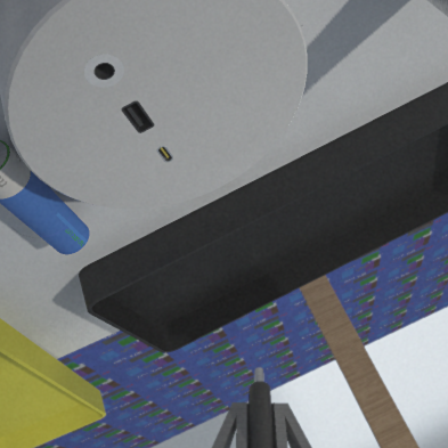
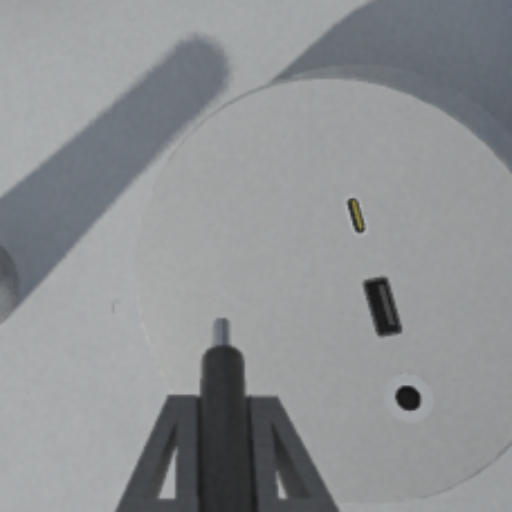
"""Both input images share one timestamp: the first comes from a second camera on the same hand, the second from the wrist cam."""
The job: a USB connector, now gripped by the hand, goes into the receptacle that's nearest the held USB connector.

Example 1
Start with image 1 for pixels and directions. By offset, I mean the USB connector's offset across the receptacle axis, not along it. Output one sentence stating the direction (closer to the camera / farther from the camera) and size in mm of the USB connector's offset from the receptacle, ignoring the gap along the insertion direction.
The USB connector is 2.3 mm farther from the camera.

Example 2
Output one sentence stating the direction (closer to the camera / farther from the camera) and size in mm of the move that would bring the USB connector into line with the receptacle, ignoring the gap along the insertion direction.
Move it 2.3 mm closer to the camera.

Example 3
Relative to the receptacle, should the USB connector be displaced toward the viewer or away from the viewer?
Toward the viewer

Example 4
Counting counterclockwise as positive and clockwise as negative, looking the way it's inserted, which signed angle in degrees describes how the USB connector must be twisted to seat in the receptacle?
24°

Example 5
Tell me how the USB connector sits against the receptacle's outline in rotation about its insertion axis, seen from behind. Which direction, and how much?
Clockwise, 24 degrees

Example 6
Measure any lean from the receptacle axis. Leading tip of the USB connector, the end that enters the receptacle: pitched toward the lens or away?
Away

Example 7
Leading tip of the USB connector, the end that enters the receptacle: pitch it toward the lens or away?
Toward the lens

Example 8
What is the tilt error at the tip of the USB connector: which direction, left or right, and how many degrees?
Right, 16°

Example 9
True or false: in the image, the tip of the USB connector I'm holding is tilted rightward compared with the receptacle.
True

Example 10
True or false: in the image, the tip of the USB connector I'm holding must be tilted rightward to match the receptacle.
False
